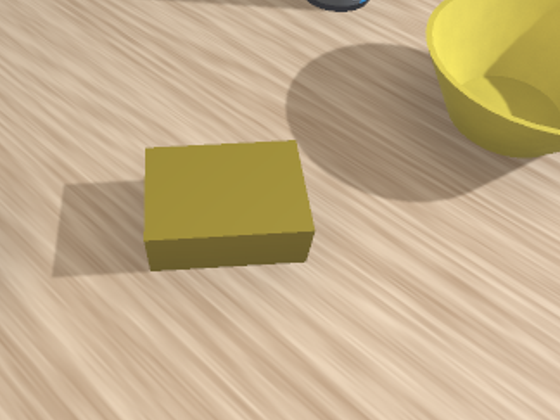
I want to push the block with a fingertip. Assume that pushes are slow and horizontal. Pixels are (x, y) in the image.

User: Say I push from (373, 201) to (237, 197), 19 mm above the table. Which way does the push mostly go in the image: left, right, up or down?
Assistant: left

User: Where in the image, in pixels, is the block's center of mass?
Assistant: (224, 204)

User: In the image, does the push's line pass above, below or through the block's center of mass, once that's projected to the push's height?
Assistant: Through it

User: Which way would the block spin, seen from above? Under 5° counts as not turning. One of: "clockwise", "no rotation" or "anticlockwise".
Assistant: no rotation
